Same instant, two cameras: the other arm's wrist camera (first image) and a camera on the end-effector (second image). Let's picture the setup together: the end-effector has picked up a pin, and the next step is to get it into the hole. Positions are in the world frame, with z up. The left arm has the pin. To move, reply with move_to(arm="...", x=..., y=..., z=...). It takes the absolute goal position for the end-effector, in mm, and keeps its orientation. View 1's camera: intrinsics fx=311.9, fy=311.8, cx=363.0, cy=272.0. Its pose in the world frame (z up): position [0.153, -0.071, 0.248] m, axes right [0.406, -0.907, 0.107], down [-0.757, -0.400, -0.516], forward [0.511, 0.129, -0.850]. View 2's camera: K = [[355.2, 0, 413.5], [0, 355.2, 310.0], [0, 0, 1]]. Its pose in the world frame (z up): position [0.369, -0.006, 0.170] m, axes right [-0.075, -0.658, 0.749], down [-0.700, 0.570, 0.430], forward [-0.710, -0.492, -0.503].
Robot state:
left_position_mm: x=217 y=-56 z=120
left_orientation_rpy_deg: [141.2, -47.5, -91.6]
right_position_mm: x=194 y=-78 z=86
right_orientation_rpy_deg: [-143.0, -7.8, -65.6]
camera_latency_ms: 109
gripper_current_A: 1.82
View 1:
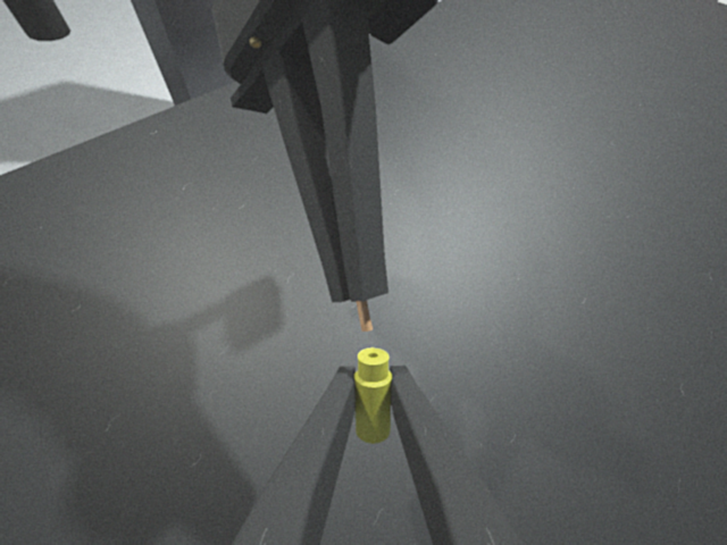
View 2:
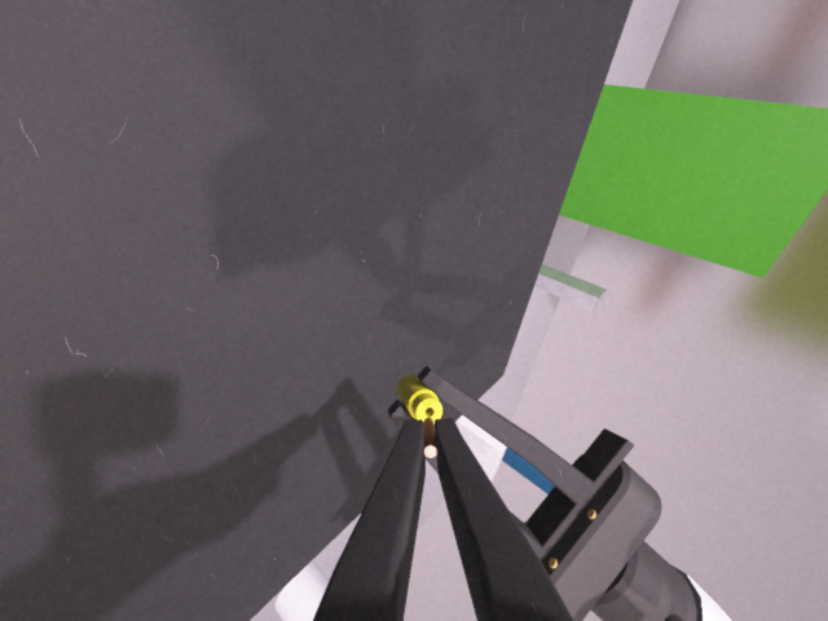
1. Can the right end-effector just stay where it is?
move_to(arm="right", x=194, y=-78, z=86)
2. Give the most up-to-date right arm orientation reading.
[-143.0, -7.8, -65.6]
